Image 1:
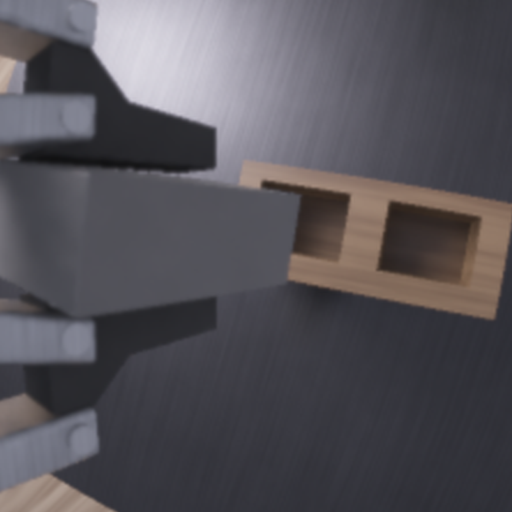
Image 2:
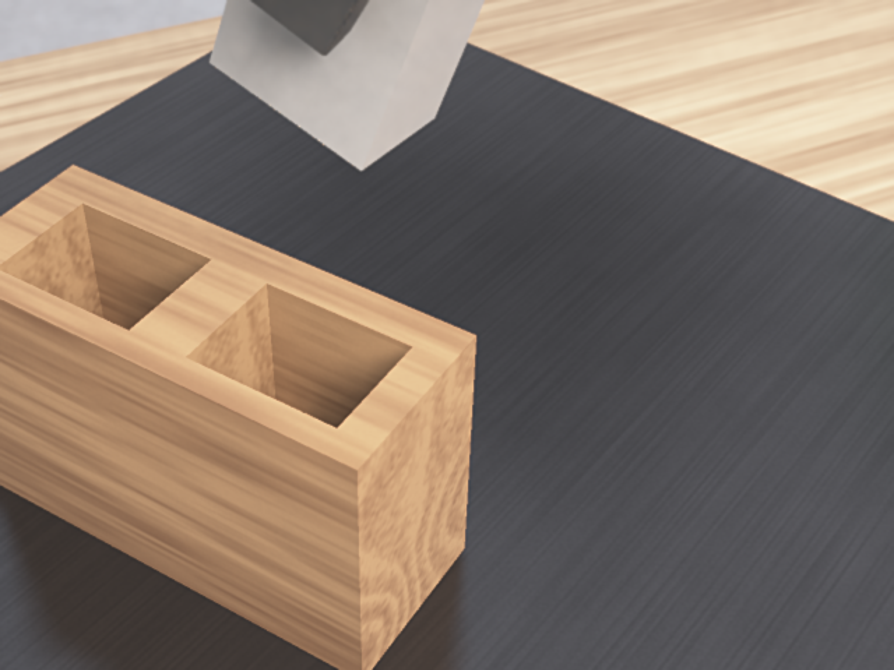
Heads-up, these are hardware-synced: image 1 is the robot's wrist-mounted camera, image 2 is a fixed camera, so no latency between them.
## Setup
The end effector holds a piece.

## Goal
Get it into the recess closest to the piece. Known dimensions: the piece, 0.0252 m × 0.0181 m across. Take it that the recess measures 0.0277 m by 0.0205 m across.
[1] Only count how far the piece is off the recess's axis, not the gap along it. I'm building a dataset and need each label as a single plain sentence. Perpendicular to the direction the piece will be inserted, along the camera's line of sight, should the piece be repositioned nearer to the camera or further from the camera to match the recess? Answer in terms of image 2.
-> It should be repositioned nearer to the camera.
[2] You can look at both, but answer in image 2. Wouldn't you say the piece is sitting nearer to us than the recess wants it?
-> No
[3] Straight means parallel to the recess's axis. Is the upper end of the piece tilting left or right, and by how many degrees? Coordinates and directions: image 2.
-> Right, 17.4 degrees
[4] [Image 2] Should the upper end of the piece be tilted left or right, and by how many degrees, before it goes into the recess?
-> Left, 17.4 degrees
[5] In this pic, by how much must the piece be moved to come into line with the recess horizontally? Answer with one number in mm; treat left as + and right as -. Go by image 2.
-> +5.1 mm
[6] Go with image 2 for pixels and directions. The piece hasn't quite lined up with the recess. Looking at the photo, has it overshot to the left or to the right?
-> It has overshot to the right.
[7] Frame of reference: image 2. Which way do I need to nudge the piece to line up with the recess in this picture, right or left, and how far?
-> Left, 5.1 mm
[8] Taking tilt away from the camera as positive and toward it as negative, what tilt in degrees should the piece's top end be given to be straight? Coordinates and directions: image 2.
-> +5.0°
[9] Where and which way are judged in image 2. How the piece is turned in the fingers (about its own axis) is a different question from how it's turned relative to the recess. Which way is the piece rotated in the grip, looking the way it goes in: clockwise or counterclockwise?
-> clockwise
